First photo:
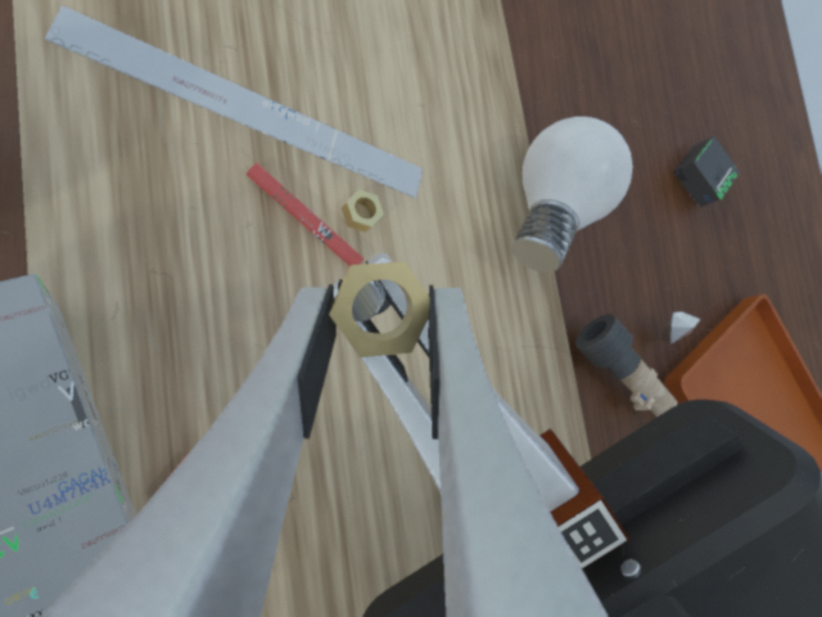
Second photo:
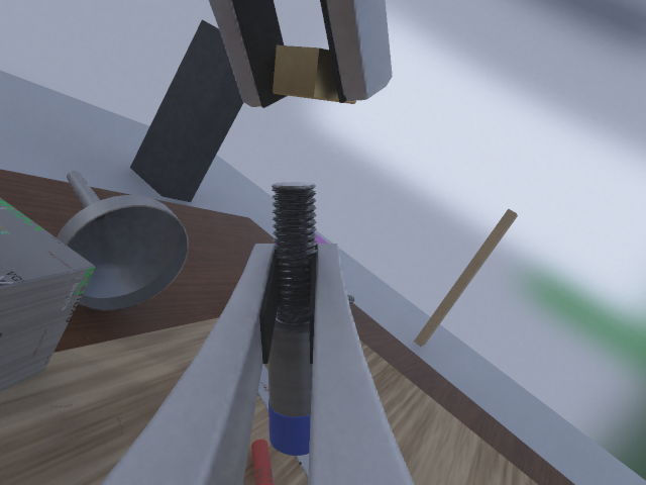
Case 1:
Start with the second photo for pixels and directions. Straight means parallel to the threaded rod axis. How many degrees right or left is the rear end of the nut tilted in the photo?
7° right.
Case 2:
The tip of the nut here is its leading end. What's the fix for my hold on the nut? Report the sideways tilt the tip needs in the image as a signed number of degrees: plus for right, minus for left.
7°
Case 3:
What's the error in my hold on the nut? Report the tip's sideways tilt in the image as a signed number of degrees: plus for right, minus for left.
-7°
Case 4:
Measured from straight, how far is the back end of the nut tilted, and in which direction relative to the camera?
5°, toward the camera
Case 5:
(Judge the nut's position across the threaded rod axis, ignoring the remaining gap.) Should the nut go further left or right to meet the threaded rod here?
left
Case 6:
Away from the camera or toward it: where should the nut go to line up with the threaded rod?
Away from it
